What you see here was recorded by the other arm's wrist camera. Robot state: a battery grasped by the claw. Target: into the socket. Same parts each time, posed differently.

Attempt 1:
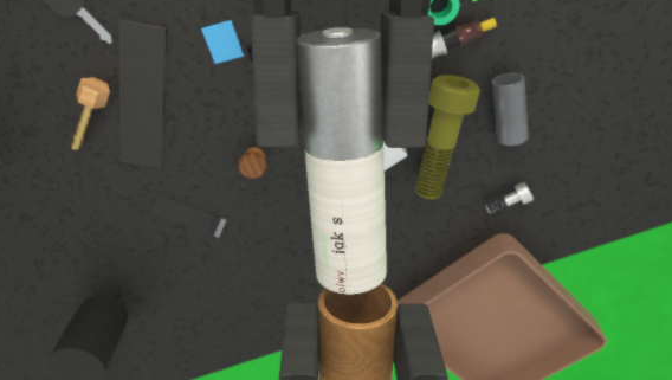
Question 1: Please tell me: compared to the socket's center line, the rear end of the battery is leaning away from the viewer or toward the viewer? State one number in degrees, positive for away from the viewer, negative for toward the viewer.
0
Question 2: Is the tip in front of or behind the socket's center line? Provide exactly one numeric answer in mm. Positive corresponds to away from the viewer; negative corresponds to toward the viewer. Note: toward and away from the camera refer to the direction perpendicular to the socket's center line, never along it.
-3.7

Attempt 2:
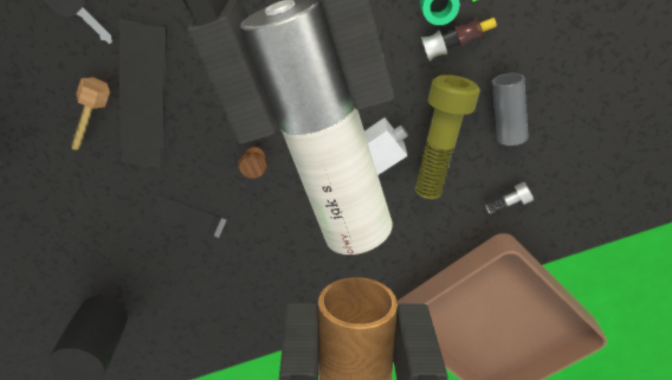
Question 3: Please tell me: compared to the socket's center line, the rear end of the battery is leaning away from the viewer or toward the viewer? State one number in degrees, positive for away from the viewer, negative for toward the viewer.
-8
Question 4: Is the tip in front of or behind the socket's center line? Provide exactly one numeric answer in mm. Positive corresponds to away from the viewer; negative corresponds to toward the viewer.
4.7
